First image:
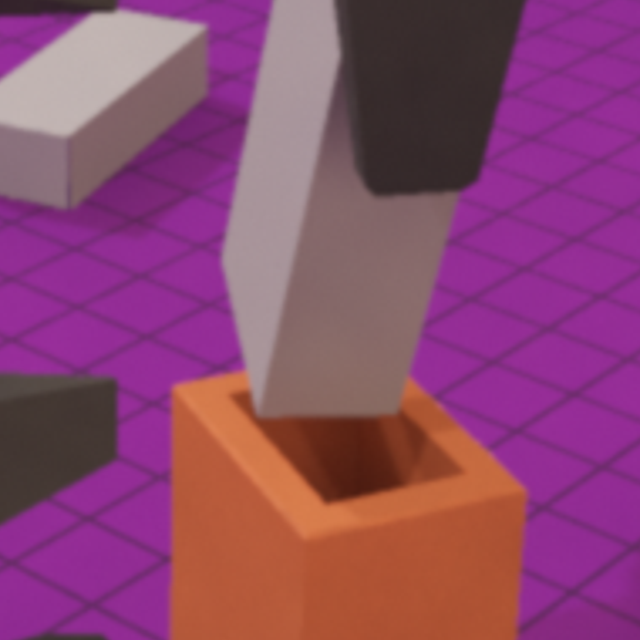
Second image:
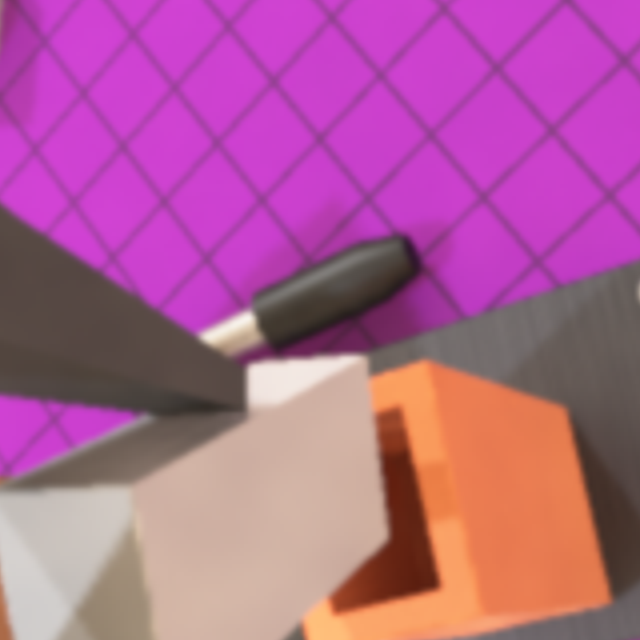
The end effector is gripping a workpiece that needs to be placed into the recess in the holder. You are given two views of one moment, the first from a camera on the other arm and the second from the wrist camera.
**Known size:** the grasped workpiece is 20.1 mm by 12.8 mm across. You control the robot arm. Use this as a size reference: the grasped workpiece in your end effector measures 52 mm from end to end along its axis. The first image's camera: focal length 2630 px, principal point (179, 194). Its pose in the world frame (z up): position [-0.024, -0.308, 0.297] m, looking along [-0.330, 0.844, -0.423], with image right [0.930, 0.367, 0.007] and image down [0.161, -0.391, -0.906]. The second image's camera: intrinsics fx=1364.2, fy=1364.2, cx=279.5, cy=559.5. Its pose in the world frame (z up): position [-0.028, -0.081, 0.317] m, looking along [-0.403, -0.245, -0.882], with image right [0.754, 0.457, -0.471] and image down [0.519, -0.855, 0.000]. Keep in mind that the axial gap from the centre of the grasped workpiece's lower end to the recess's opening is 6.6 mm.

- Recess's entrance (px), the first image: (343, 432)
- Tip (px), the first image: (306, 336)
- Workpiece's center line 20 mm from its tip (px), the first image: (345, 175)
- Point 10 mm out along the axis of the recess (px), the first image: (347, 335)
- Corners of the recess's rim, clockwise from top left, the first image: (226, 394), (359, 366), (467, 473), (326, 505)
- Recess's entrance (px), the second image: (366, 511)
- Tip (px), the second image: (322, 450)
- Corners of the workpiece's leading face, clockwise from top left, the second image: (256, 363), (367, 354), (389, 537), (281, 539)
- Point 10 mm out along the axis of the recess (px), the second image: (327, 508)
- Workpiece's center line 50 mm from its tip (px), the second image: (94, 607)
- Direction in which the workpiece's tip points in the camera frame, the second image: [0.38, -0.31, 0.87]
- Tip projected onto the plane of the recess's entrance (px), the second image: (348, 454)
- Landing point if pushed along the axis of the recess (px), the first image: (304, 399)

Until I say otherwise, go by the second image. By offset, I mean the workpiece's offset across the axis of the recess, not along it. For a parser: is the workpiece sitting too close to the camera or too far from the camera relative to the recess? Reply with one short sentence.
It is too far from the camera.

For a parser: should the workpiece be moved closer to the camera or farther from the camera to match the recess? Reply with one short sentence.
It should be moved closer to the camera.

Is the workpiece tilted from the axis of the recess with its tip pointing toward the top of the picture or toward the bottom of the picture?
Up

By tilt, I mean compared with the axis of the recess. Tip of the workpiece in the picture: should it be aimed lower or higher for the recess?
lower

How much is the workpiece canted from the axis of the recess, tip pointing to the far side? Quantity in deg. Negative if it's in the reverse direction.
7

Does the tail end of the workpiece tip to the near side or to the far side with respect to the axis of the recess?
Near side

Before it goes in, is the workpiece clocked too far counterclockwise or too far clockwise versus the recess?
clockwise

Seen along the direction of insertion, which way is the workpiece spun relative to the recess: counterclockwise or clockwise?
It's spun clockwise.

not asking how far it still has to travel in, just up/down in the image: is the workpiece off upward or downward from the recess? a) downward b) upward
b
